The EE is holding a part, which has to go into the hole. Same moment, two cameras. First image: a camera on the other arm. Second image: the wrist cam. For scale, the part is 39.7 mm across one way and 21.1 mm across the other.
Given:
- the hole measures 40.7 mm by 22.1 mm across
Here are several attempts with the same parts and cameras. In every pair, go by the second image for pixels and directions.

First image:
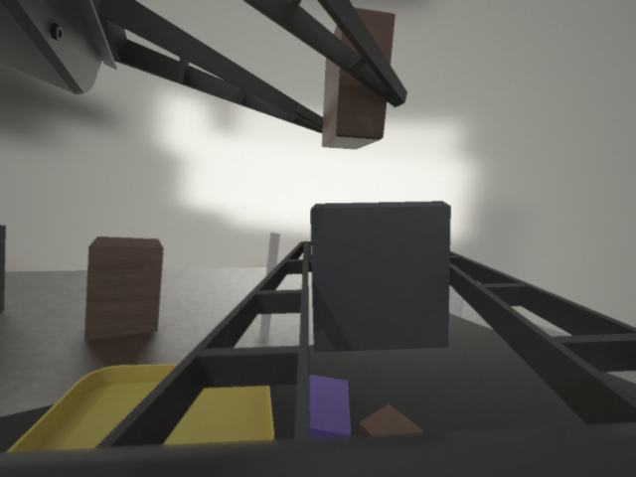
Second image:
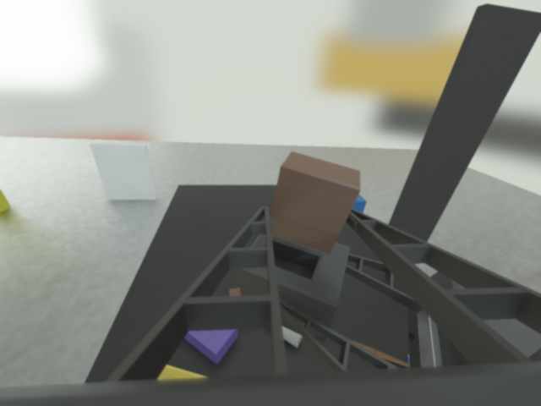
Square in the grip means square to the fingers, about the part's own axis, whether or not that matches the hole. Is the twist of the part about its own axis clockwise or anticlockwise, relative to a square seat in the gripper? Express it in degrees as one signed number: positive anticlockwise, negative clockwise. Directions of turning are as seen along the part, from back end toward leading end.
-21
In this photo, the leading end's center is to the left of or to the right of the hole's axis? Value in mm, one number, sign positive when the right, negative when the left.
6
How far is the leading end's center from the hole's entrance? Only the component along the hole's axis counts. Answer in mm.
31 mm

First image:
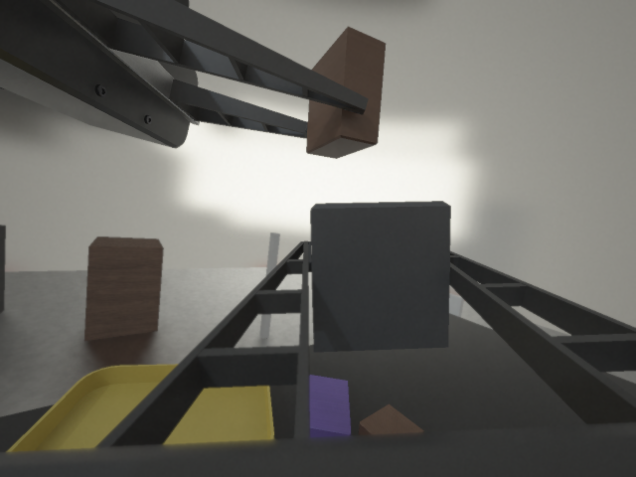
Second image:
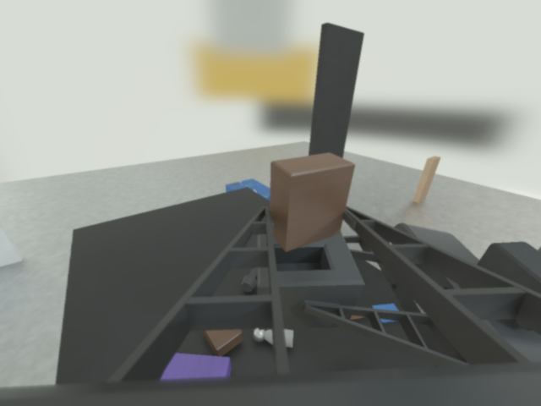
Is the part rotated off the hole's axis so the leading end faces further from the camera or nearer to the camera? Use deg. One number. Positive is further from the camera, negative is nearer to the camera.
-5
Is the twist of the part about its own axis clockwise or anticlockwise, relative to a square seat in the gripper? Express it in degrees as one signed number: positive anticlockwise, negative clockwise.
24
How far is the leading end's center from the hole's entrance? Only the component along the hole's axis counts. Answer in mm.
30 mm

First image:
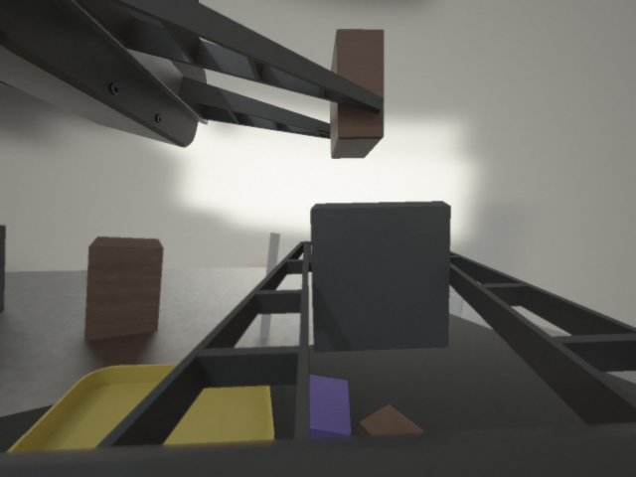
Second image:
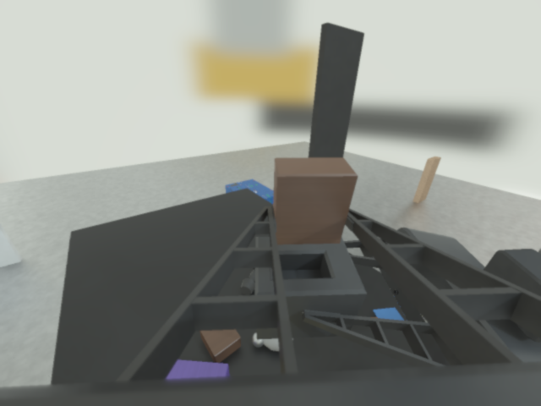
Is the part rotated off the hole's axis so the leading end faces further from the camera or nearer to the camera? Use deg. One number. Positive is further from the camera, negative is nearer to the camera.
0
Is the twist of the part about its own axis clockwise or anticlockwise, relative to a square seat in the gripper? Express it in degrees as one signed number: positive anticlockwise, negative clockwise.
0
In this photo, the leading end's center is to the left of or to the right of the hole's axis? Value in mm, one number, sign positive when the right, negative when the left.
0
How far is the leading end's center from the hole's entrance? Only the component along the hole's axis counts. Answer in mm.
30 mm

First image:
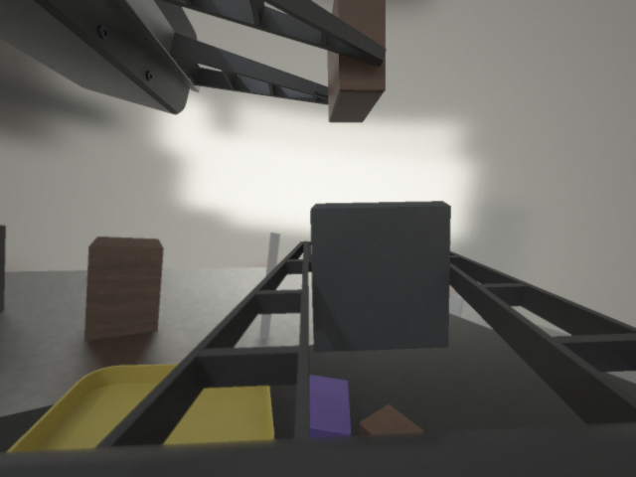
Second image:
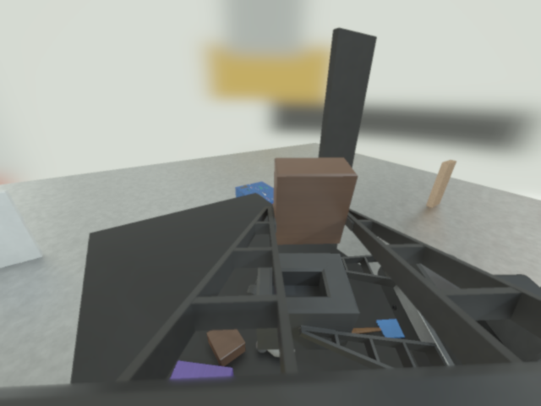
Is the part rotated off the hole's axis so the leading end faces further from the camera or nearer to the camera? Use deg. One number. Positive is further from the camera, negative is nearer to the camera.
0
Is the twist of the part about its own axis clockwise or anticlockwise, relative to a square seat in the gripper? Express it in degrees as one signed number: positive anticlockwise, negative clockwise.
0
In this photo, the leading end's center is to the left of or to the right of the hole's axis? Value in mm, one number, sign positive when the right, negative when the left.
0
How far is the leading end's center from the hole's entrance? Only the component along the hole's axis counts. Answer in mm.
50 mm
